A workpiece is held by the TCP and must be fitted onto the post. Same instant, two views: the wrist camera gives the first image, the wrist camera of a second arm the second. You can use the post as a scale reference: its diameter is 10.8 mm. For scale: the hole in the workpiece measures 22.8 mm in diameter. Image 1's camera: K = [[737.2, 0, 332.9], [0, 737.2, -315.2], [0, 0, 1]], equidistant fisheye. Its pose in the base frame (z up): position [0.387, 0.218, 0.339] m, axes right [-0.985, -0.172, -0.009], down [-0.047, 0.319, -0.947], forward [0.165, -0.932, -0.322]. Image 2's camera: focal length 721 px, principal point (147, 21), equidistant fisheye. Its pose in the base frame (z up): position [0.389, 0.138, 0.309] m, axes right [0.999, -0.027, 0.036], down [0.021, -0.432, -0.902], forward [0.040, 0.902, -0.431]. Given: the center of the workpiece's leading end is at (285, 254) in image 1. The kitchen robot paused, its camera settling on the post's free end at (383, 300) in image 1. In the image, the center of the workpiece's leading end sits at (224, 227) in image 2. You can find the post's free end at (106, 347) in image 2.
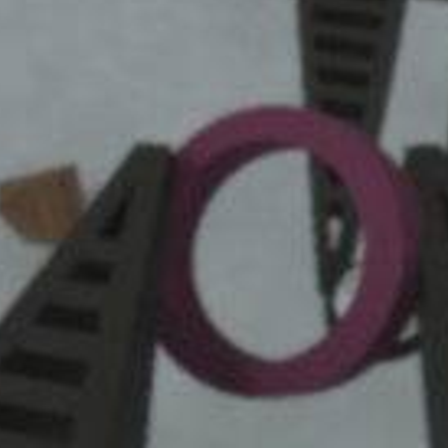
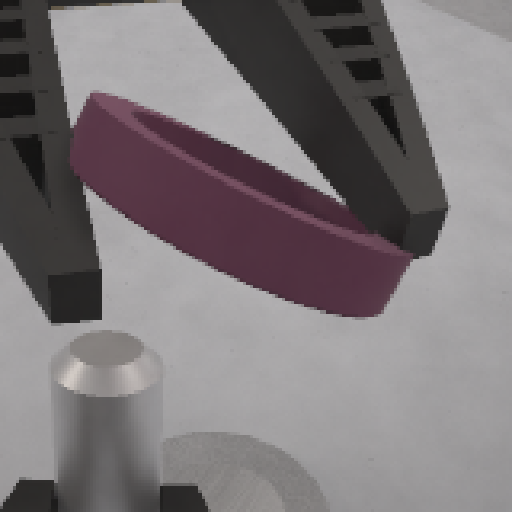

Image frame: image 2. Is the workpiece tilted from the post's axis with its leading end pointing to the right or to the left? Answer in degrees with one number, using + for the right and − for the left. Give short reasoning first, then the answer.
Leading end at (224, 227)
10 mm back along its center line: (278, 122)
If it were straight, that would be at (228, 112)
The difference has a component of 52.0 px to the right
At about 12.07 px/mm, that's 52.0 / 12.07 = 4.3 mm
Its back end leans asin(4.3 / 10) = 25° that way, so its leading end points to the left
Final answer: -25

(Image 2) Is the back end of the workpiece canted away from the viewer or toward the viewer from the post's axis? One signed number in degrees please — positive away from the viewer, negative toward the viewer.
7

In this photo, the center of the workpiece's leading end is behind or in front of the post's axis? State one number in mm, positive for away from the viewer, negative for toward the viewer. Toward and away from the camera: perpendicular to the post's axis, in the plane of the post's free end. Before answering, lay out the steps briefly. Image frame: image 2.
Leading end at (224, 227), post at (106, 347)
Gap along the axis ≈ 13.3 mm
Pushed straight on, it lands at (217, 361)
Its miss has a component of 11.0 px toward the viewer
Scale that way ≈ 5.53 px/mm
Offset = 11.0 / 5.53 = 2.0 mm
Final answer: -2.0

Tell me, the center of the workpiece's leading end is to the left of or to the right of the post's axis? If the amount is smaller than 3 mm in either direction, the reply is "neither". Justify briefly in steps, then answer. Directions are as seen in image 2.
Leading end at (224, 227), post at (106, 347)
Gap along the axis ≈ 13.3 mm
Pushed straight on, it lands at (217, 361)
Its miss has a component of 111.0 px to the right
Scale that way ≈ 10.98 px/mm
Offset = 111.0 / 10.98 = 10.1 mm
Final answer: Right

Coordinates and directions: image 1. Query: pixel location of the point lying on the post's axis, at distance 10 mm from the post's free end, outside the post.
(383, 295)

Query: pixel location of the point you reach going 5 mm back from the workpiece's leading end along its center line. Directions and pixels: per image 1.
(255, 249)

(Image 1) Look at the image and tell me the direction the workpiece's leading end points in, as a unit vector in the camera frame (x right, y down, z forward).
[0.50, 0.66, 0.56]

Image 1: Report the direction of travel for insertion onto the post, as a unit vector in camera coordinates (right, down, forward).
[0.06, 0.77, 0.63]

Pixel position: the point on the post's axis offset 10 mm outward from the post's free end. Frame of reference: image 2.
(105, 251)

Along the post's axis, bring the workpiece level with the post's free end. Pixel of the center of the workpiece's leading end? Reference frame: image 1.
(298, 267)

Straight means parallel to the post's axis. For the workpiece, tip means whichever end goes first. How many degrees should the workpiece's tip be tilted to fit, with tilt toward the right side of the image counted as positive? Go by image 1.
-26°

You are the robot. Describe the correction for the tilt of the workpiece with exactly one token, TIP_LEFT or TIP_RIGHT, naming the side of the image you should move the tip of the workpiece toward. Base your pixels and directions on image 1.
TIP_LEFT
